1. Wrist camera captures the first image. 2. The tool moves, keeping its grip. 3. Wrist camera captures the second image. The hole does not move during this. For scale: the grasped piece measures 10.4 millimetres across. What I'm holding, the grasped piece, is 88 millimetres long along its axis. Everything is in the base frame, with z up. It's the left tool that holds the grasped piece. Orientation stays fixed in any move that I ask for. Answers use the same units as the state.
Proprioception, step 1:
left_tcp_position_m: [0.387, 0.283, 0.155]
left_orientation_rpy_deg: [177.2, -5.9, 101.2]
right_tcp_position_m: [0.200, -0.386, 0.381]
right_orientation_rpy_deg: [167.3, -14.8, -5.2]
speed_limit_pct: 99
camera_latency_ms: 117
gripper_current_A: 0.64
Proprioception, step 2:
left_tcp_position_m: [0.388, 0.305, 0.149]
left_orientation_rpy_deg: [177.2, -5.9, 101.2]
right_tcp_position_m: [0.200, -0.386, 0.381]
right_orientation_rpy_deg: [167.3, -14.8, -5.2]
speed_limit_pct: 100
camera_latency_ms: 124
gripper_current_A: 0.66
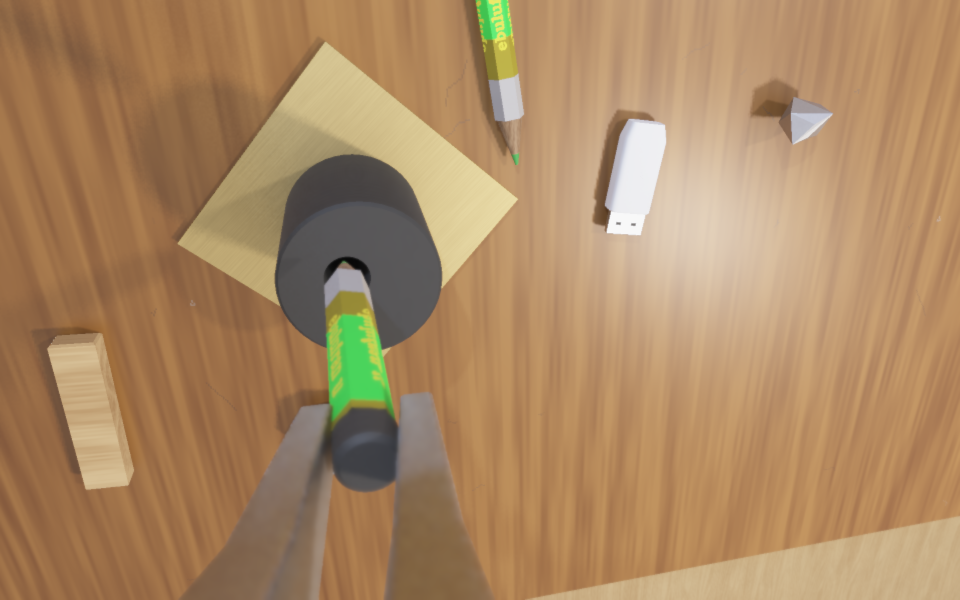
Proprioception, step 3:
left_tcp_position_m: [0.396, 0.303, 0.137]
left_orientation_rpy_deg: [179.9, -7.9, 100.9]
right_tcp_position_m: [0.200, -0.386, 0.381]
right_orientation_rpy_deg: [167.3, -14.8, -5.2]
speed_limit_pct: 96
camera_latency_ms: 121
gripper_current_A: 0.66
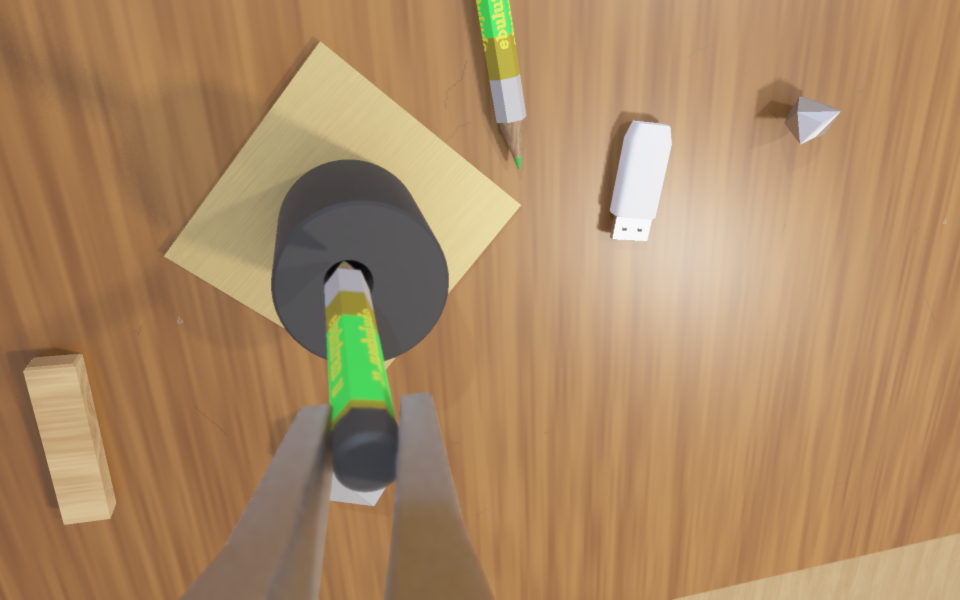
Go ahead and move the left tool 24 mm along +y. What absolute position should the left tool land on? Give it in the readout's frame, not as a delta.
[0.396, 0.327, 0.137]
